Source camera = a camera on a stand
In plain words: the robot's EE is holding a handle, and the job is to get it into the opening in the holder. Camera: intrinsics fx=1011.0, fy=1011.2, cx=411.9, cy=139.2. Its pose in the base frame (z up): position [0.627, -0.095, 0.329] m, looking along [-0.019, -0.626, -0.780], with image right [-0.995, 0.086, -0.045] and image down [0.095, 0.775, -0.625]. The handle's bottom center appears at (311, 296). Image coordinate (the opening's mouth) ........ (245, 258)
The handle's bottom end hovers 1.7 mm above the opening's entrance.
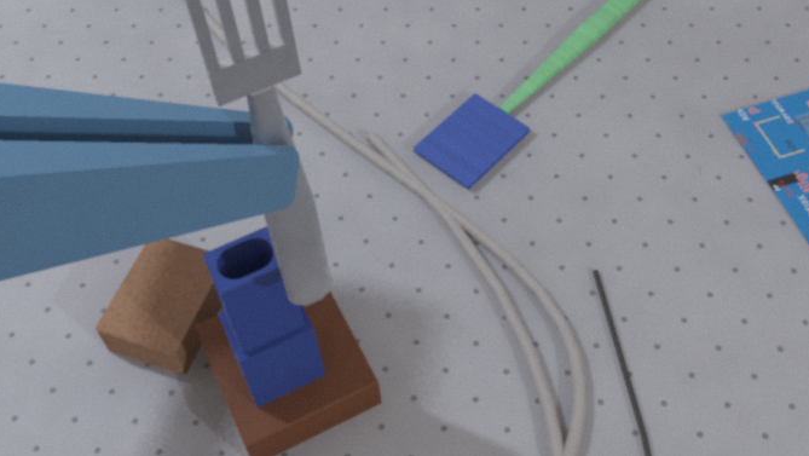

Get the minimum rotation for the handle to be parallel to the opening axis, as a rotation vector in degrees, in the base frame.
[0, 0, 0]
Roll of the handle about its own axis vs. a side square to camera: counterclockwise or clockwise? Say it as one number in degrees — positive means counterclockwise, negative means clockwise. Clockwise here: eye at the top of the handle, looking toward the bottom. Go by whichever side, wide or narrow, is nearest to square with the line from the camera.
+11
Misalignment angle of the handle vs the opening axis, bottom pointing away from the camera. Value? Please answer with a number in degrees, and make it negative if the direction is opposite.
0
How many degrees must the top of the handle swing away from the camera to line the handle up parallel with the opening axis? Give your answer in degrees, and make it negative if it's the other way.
0
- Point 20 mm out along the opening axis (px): (232, 218)
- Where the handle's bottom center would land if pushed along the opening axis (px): (312, 299)
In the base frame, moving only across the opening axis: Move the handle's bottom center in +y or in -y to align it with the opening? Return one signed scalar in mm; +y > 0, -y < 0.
-15
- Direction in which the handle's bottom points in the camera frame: [0.05, 0.63, 0.78]
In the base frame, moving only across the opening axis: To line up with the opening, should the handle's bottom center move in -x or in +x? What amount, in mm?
+x, 19 mm
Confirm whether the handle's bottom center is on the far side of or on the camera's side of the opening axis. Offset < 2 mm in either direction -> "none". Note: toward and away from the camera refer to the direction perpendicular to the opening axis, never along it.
Camera's side
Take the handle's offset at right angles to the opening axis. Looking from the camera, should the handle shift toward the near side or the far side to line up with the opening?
Far side
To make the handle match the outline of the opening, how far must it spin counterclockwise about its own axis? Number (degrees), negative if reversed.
0
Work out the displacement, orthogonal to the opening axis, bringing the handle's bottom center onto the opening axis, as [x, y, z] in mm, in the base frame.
[18.8, -15.4, 0.0]
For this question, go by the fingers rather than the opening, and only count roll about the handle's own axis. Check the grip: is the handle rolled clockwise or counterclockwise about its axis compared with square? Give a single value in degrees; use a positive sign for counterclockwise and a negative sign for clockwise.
+13
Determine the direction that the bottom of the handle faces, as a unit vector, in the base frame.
[-0.01, 0.00, -1.00]
